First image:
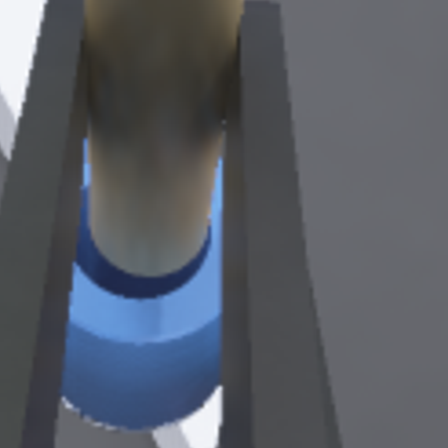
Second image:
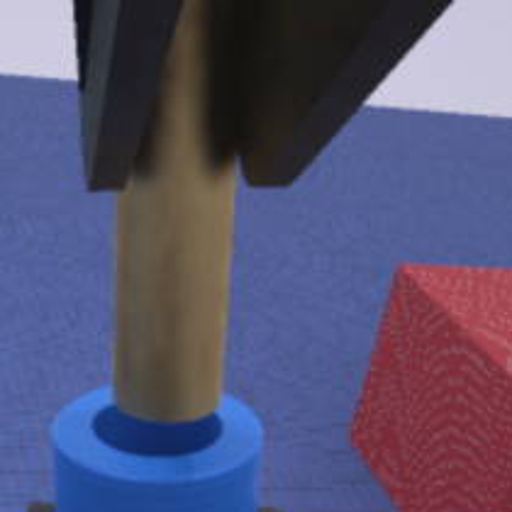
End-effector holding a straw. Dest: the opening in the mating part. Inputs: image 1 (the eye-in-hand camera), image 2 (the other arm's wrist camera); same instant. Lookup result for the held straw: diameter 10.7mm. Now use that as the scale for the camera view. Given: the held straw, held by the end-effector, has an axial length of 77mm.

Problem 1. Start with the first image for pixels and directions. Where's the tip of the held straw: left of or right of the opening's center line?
Right
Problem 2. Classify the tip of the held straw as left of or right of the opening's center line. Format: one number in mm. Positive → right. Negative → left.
1
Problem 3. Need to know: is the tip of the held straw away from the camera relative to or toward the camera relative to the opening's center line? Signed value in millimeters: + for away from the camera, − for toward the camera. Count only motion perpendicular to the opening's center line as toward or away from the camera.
0
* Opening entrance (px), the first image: (139, 230)
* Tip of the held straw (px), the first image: (148, 219)
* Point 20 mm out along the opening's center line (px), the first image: (143, 143)
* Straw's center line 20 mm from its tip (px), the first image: (154, 129)
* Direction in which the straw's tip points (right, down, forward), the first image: [0.02, 0.46, 0.89]
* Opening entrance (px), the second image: (157, 425)
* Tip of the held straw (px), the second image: (166, 397)
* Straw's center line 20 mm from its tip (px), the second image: (174, 194)
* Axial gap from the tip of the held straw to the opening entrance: 3 mm
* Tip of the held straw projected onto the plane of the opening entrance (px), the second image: (165, 425)
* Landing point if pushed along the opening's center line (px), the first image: (148, 231)
